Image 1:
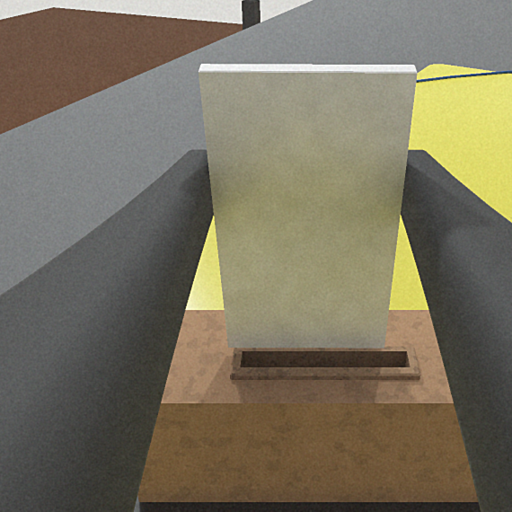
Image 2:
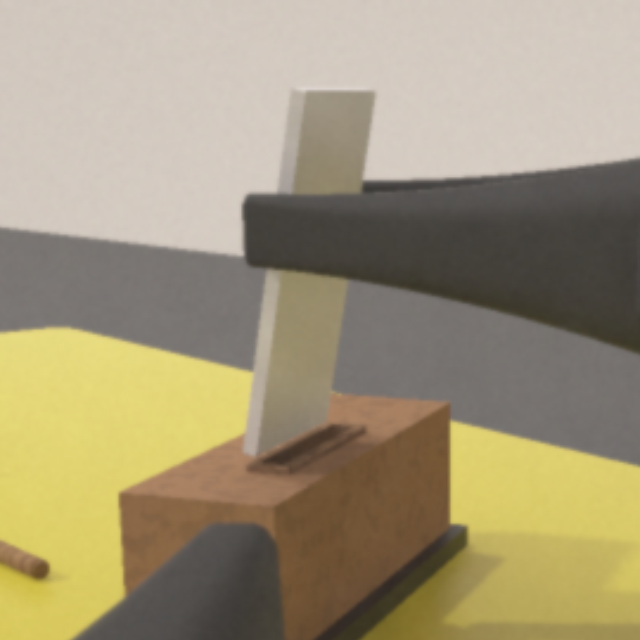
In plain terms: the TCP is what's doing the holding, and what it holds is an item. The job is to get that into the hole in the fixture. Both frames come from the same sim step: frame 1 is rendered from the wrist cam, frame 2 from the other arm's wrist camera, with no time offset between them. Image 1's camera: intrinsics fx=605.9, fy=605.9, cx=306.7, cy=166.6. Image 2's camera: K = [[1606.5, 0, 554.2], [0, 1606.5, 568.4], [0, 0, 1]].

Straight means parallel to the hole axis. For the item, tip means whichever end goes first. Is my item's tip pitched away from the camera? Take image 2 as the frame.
Yes.
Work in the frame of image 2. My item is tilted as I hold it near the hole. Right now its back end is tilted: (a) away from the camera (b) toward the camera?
b
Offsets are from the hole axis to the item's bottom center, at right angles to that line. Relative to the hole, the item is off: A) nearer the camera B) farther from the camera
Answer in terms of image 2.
A
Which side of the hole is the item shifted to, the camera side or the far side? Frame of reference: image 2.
The camera side, 2 mm.
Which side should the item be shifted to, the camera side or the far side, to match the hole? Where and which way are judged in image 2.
The far side, 2 mm.
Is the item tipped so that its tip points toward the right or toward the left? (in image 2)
Its tip points toward the left.
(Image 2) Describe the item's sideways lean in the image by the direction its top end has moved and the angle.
Right, 9°
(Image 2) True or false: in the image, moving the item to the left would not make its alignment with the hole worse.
False
